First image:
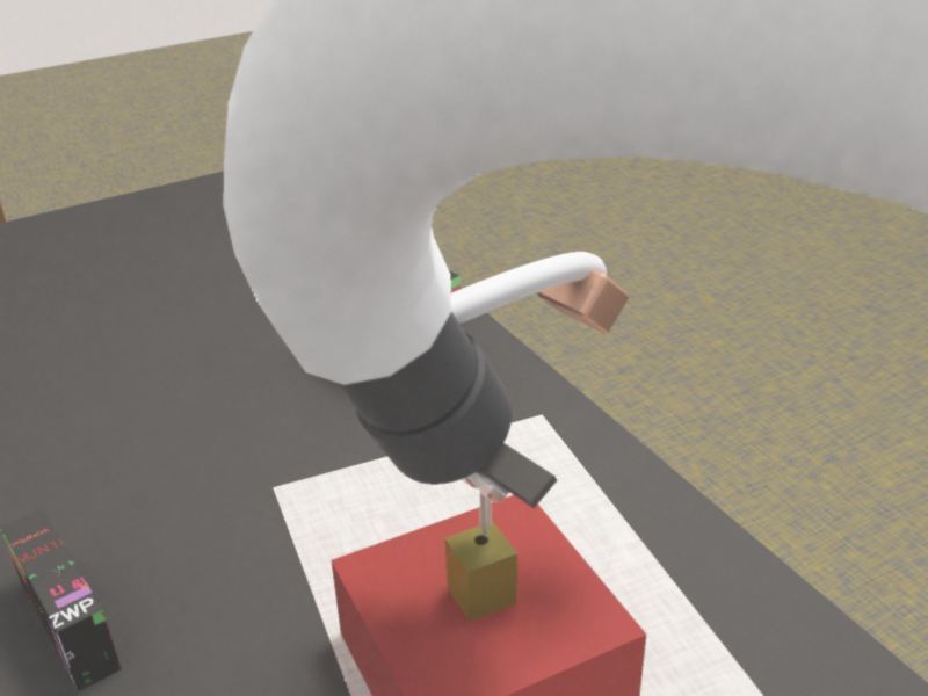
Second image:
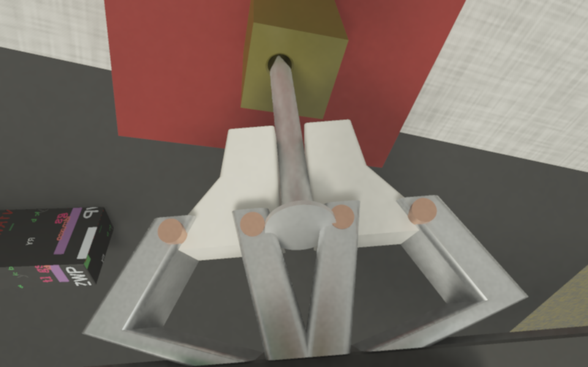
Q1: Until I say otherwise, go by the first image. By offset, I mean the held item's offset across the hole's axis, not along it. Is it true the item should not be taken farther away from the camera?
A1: Yes
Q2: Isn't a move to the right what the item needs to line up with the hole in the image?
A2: No
